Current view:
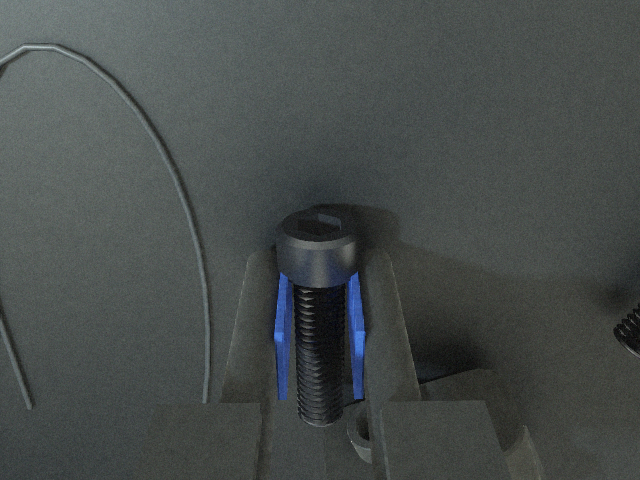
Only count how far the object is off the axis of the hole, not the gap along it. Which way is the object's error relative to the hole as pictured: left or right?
Left
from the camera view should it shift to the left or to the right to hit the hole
to the right
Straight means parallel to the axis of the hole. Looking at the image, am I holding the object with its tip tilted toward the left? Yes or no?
Yes
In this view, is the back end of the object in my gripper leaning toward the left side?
No
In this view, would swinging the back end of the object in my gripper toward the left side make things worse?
No
